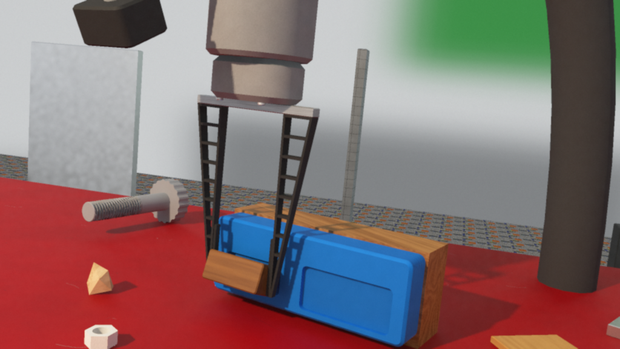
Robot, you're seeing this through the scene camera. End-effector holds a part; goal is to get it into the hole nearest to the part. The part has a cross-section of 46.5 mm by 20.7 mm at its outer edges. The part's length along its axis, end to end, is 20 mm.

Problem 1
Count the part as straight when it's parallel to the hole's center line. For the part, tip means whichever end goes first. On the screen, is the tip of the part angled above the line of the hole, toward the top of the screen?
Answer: No

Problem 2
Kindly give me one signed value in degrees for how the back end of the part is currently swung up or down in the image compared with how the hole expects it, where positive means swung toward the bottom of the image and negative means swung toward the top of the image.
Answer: -17°

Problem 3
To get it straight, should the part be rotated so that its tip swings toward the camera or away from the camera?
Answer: Toward the camera

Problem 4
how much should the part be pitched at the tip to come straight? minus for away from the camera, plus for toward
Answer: +11°

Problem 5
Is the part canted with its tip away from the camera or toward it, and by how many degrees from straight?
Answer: Tip away from the camera, 11°
